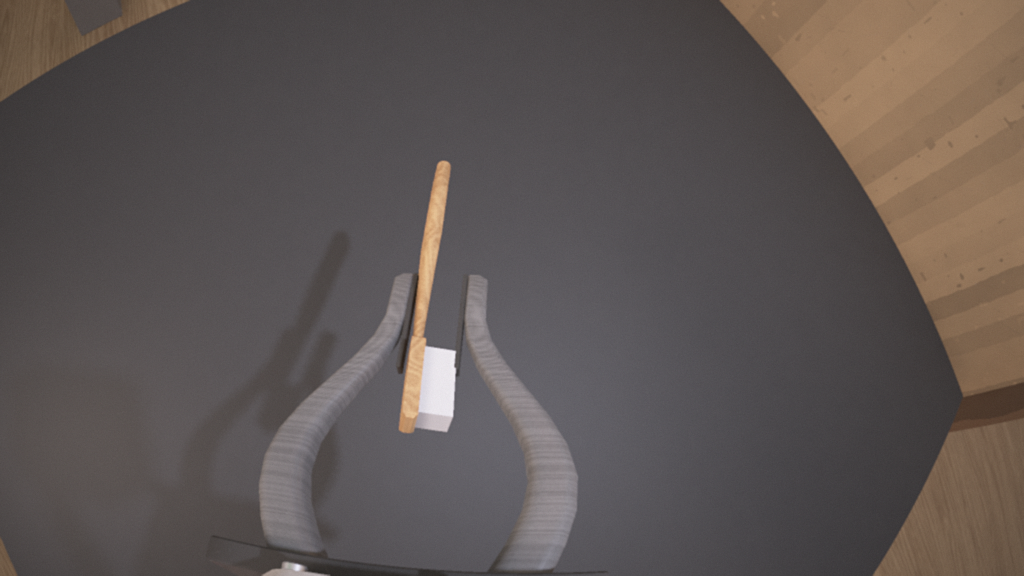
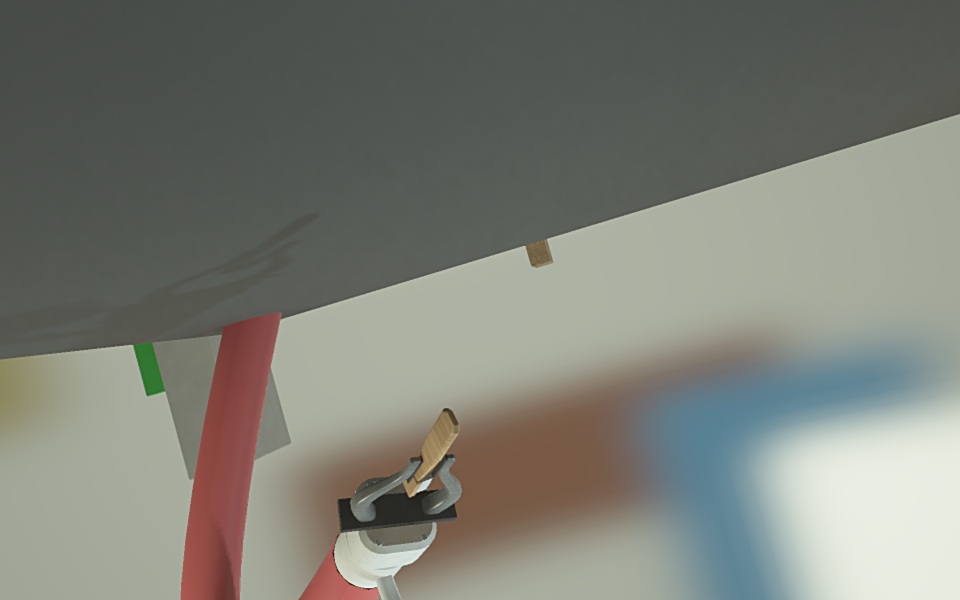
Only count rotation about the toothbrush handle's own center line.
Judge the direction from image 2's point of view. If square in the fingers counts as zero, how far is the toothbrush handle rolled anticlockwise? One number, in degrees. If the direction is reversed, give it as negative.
14.7

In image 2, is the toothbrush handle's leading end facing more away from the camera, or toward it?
toward

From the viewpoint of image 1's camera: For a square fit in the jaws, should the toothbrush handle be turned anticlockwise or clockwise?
anticlockwise

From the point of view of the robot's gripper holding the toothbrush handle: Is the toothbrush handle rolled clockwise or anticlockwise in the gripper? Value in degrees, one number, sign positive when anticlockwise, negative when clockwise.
-14.7
